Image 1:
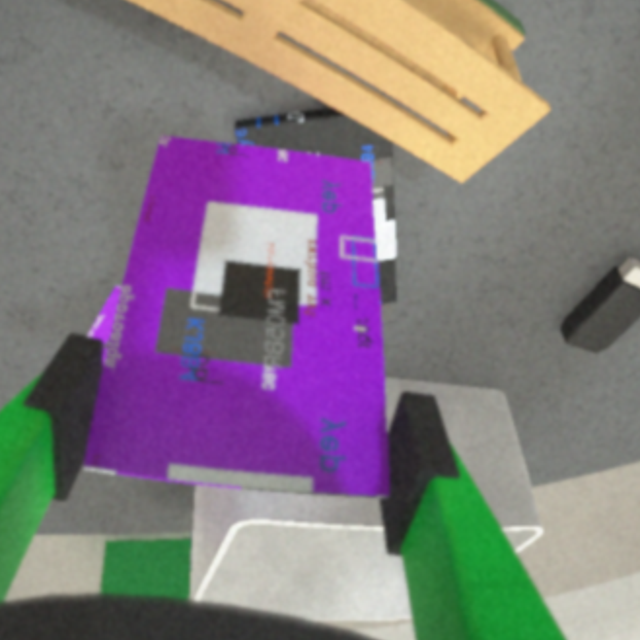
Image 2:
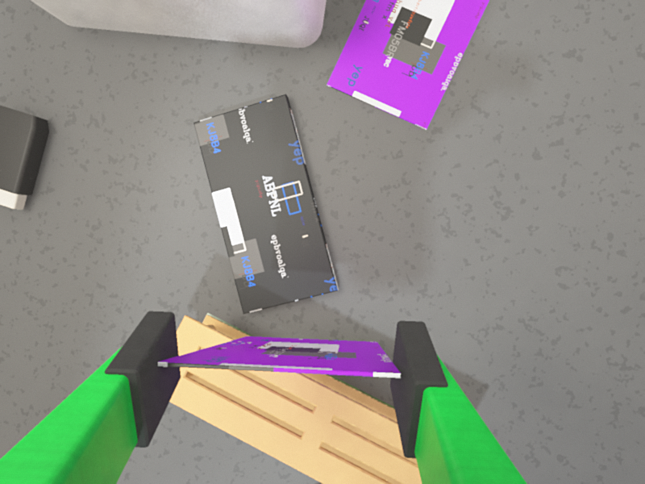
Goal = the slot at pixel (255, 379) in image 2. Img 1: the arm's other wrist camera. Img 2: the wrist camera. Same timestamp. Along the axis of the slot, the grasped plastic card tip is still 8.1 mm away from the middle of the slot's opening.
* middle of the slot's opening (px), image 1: [371, 91]
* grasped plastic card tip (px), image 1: [266, 148]
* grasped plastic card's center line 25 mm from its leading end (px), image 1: [259, 222]
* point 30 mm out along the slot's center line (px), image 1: [374, 175]
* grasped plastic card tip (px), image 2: [311, 340]
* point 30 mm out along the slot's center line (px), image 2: [241, 391]
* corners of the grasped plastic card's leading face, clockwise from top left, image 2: [249, 336], [373, 341], [373, 343], [249, 338]
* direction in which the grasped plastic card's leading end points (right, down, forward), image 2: [0.07, 0.16, 0.99]
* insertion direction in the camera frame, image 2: [0.03, 0.17, 0.98]
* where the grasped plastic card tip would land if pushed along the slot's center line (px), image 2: [311, 339]
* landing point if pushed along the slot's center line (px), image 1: [269, 128]
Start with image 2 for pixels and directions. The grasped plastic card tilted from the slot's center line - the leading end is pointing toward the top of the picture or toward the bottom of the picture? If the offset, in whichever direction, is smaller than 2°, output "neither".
neither
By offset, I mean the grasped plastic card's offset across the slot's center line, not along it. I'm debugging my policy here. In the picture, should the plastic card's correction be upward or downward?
Downward
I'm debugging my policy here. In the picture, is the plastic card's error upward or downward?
Upward
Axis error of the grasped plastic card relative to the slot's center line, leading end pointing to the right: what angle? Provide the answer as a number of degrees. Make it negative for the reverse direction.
2.4
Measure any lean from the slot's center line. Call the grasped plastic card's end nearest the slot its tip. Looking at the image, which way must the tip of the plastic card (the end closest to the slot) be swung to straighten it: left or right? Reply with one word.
left
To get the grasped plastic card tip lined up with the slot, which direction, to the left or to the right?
left
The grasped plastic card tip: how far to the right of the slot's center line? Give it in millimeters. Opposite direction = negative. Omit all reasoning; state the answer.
24.0
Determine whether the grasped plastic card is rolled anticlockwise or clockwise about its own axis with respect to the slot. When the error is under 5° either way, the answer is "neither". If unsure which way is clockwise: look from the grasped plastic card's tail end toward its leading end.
anticlockwise
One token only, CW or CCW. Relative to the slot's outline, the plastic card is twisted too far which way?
CCW
